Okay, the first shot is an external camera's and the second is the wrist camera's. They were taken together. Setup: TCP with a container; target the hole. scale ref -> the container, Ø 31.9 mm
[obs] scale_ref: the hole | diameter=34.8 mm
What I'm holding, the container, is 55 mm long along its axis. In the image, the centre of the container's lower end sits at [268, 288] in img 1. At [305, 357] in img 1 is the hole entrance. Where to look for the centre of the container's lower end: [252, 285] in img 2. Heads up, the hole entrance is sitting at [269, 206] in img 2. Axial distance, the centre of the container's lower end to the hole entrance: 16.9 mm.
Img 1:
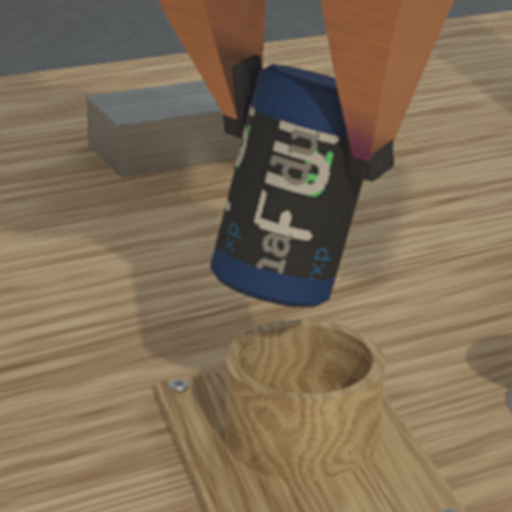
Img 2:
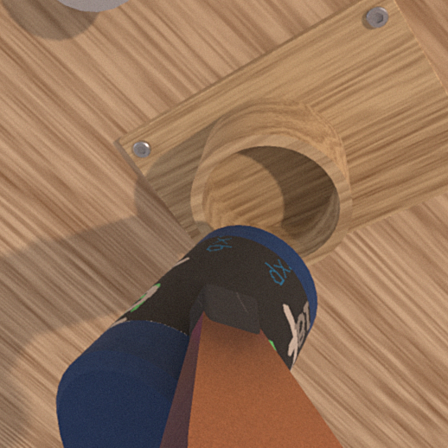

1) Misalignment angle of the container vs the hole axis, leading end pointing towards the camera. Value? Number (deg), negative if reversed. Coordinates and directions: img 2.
-9
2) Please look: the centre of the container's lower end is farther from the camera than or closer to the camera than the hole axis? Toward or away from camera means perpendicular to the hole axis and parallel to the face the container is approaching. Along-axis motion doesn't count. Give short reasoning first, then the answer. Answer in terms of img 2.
Img 2: leading end at [252, 285], hole at [269, 206]
Img 1: leading end at [268, 288], hole at [305, 357]
Let g be the gap along the axis, d the offset away from img 2's camera, and s the offset to the right in img 2
s ≈ -2.0 mm
In img 2 it looks 18.7 mm out along the axis: 0.54 g + 0.84 d + 0.01 s = 18.7
In img 1 it looks 17.3 mm out along the axis: 0.86 g + 0.15 d - 0.48 s = 17.3
Solving: g = 17.0 mm, d = 11.3 mm
Answer: Farther
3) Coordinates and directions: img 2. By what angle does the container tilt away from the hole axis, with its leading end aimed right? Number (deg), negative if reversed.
17
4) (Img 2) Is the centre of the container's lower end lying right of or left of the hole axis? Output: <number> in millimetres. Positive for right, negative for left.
-2.0
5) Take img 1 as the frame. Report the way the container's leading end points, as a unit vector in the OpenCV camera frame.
[-0.27, 0.94, 0.21]
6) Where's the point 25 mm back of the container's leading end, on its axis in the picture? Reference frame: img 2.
[209, 343]
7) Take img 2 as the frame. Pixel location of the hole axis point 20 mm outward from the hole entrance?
[264, 255]
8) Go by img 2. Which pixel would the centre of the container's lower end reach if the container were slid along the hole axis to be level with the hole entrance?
[257, 242]
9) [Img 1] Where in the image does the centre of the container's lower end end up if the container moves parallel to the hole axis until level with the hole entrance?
[267, 345]
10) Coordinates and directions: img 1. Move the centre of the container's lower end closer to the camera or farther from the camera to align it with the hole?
Closer
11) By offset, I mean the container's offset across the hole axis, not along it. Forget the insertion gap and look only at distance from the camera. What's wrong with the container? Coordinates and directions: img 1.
Too far from the camera.
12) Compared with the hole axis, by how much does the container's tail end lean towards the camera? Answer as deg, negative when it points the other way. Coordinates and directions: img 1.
-13
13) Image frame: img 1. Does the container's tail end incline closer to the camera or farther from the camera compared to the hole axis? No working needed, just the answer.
Farther
